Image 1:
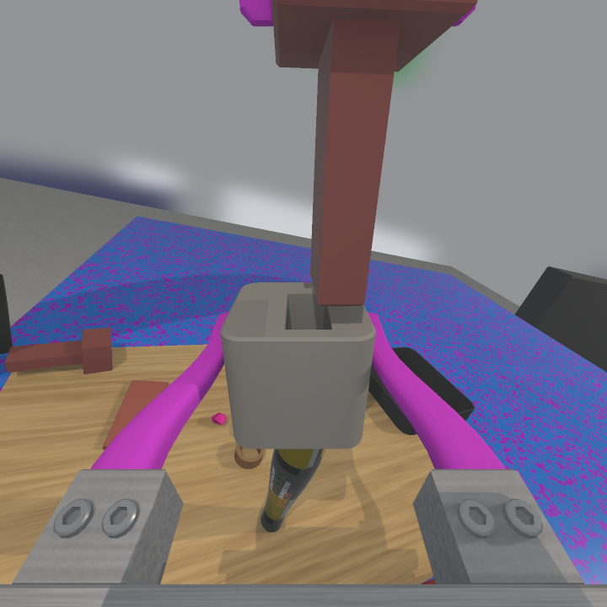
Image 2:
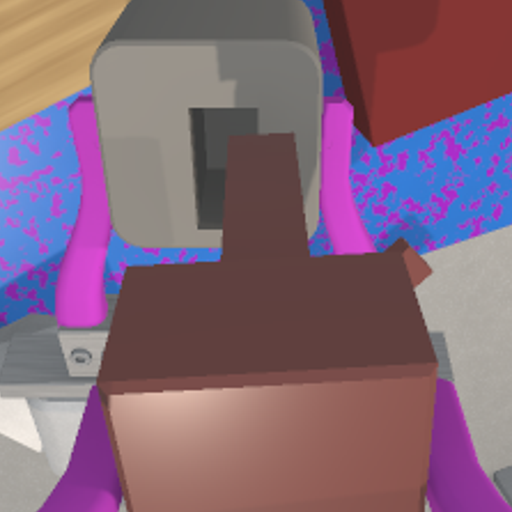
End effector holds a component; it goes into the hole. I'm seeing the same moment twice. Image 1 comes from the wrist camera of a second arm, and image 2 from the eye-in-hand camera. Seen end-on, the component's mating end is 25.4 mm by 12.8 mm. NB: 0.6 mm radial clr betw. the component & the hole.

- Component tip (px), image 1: [333, 290]
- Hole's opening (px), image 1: [307, 309]
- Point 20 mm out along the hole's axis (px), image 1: [307, 249]
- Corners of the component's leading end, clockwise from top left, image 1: [313, 277], [343, 277], [359, 306], [321, 306]
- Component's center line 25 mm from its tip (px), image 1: [340, 207]
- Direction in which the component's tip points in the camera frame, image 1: [-0.02, 0.91, 0.42]
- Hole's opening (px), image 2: [226, 171]
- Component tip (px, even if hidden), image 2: [265, 193]
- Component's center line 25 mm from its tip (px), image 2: [267, 251]
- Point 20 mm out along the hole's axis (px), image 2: [221, 212]
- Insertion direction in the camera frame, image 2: [-0.03, -0.61, 0.80]
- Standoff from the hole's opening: 7.5 mm
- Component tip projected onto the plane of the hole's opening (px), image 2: [265, 179]
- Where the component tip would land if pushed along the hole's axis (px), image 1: [332, 311]
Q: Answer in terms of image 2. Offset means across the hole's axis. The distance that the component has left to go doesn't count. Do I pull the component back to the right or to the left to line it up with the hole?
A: left
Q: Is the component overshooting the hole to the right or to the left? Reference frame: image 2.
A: right
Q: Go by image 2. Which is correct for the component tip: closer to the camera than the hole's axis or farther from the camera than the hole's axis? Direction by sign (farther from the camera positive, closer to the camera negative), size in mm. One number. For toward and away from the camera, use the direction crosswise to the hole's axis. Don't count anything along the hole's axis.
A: +0.9
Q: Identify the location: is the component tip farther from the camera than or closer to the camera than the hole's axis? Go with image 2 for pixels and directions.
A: Farther
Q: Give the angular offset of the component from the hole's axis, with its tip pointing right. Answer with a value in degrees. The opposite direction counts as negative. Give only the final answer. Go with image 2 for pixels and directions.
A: -1
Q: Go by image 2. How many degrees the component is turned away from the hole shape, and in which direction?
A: 3° counterclockwise
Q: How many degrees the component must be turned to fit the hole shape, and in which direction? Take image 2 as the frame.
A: 3° clockwise
